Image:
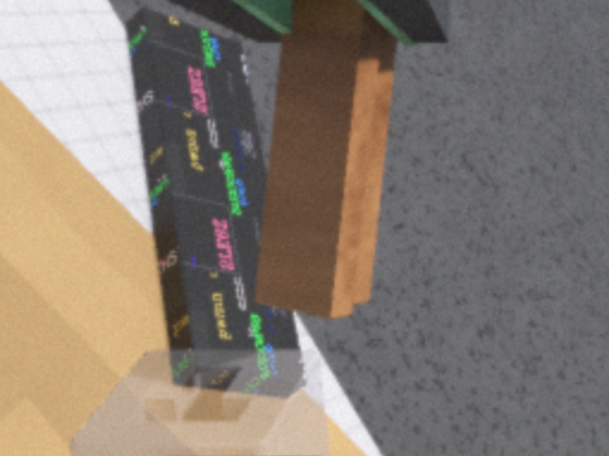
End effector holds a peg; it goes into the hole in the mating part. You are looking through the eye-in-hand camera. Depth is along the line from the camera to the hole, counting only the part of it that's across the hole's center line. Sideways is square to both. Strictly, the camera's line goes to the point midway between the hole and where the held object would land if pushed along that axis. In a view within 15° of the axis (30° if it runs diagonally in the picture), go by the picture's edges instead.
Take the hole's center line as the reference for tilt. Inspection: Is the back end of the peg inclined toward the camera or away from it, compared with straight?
The back end is inclined 12° away from the camera.
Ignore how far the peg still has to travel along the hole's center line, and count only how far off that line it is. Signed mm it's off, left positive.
-12.6 mm
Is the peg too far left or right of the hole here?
right
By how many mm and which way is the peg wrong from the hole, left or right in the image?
12.6 mm right
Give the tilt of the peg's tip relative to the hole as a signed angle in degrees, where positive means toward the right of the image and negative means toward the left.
-12°
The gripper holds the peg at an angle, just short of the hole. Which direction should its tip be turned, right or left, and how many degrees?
Right, 12 degrees
